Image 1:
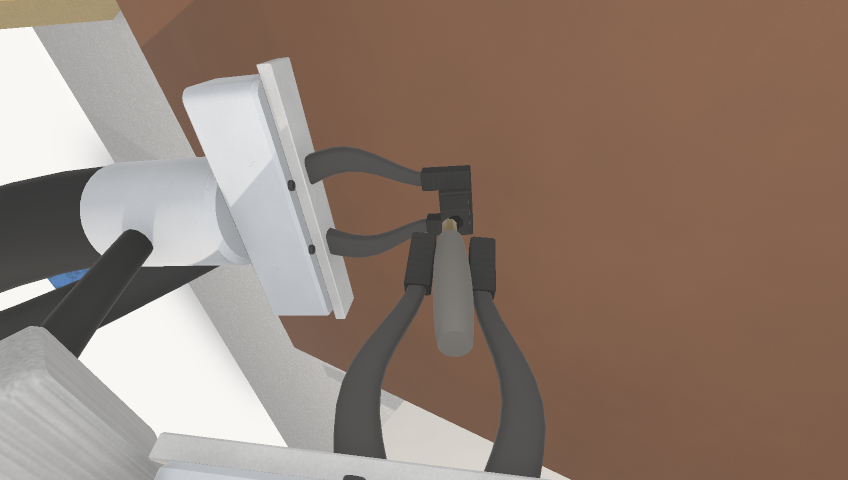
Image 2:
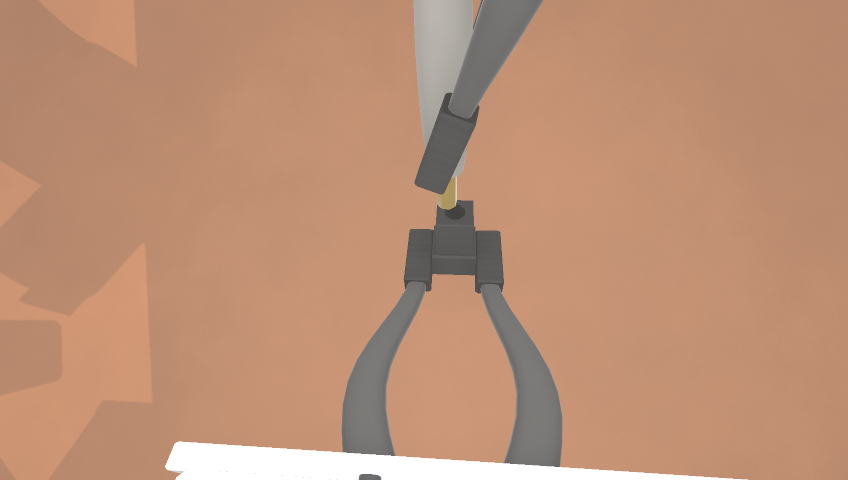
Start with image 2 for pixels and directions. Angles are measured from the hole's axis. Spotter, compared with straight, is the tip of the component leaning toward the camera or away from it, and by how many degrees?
Toward the camera, 3°
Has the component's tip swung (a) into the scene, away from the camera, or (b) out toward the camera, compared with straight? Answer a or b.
b
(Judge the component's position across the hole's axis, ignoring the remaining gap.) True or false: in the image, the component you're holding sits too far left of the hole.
True
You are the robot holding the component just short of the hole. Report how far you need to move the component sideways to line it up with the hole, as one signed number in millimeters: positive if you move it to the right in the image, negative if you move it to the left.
+2.5 mm
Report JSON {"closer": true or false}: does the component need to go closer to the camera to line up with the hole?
{"closer": false}
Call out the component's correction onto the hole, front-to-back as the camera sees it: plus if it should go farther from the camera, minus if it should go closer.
+2.2 mm
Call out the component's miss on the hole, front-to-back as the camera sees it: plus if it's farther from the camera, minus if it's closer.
-2.2 mm
